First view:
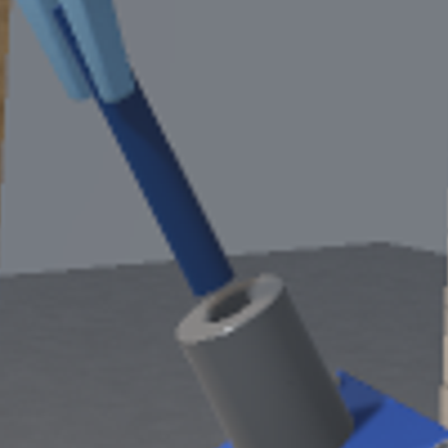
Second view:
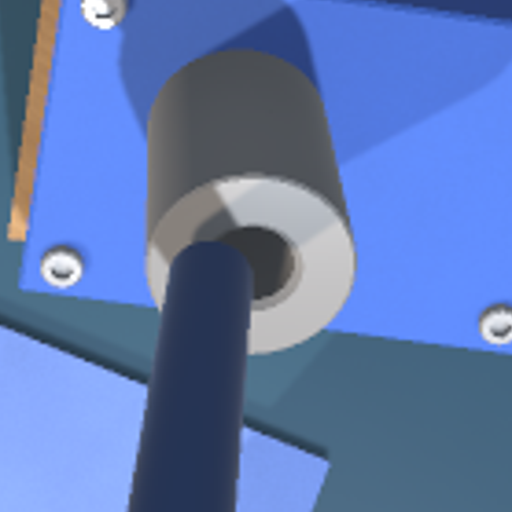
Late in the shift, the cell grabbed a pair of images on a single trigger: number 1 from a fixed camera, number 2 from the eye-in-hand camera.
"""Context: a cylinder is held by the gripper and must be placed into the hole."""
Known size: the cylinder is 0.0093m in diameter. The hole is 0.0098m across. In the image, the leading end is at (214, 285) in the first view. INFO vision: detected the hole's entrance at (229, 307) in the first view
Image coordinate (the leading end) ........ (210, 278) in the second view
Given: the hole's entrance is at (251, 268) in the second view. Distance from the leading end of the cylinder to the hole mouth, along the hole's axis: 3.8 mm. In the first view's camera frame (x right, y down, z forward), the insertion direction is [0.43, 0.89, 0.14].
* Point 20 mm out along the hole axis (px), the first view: (185, 220)
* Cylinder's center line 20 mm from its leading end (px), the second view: (197, 384)
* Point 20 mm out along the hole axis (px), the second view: (262, 378)
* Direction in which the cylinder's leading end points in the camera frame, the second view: [0.08, -0.33, 0.94]
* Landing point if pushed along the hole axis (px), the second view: (209, 259)
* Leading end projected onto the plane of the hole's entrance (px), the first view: (223, 301)
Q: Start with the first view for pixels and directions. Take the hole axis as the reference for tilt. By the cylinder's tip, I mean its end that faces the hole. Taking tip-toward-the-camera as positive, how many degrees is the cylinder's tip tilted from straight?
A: 6 degrees
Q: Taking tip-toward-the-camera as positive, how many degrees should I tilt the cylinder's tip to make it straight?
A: -6 degrees
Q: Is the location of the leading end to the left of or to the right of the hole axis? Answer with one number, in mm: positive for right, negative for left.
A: -1
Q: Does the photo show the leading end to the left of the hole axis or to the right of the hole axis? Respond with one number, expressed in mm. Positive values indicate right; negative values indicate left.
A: -1
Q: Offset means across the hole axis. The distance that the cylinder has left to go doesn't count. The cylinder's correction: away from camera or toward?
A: Toward the camera.
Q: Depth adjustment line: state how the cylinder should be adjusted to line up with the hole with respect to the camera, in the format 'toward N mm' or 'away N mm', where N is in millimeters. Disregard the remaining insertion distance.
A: toward 5 mm
